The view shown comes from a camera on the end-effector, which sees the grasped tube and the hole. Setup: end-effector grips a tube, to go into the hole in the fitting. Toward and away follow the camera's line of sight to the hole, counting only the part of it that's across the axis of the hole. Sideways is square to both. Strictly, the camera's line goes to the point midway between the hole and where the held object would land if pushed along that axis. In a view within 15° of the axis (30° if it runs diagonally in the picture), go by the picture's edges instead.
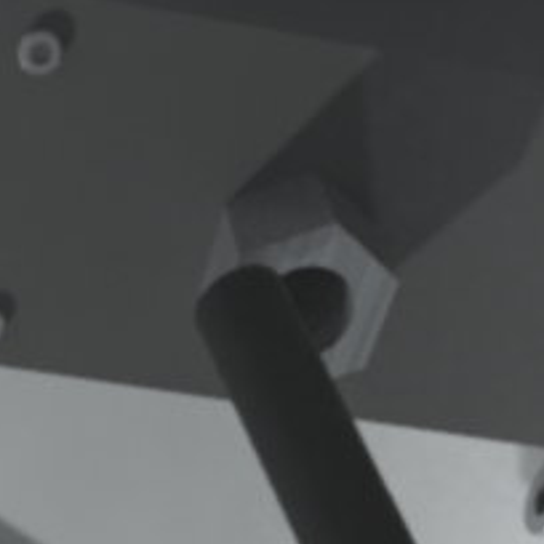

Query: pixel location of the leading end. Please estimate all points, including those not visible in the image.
[238, 302]
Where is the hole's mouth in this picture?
[303, 313]
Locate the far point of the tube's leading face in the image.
[245, 332]
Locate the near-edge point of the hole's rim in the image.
[291, 269]
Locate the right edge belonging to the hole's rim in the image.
[353, 294]
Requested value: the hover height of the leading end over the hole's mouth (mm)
6
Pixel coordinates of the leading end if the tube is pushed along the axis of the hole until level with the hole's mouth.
[231, 275]
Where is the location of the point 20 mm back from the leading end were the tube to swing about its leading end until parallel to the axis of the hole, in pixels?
[266, 408]
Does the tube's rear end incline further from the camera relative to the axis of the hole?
yes
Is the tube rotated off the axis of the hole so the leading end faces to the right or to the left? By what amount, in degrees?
8 degrees left
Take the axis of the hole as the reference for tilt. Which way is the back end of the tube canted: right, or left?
It's canted right.
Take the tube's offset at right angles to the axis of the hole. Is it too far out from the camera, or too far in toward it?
Too far in toward the camera, 7 mm.
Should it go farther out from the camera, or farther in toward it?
Farther out from the camera, 7 mm.
